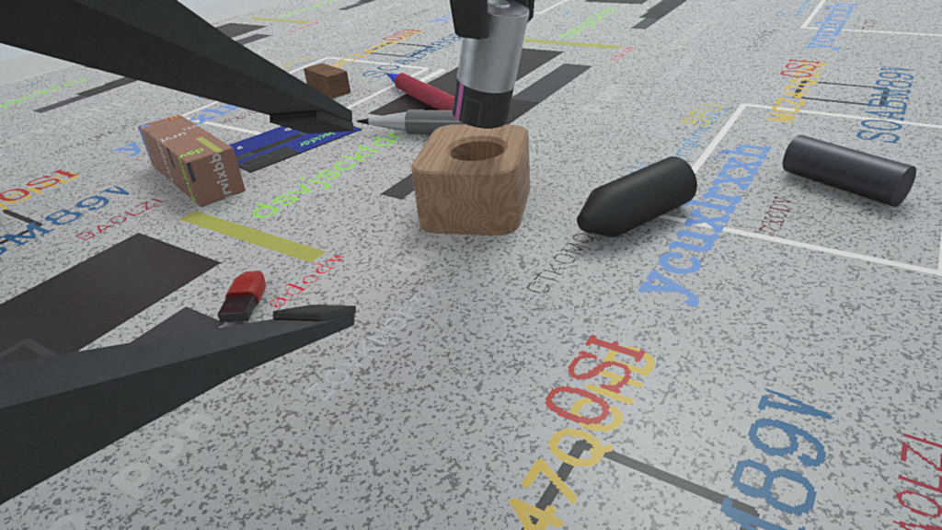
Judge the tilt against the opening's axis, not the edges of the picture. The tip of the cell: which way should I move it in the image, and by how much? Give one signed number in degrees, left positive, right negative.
-13°
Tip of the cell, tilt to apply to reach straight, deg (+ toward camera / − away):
5°
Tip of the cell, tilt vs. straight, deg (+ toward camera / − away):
-5°
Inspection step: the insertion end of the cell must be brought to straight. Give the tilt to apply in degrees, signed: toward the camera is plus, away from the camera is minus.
5°
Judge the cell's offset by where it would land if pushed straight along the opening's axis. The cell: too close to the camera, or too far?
Too close
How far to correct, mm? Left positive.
2.7 mm
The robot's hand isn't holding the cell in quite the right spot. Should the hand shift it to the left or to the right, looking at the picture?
It should shift it to the left.
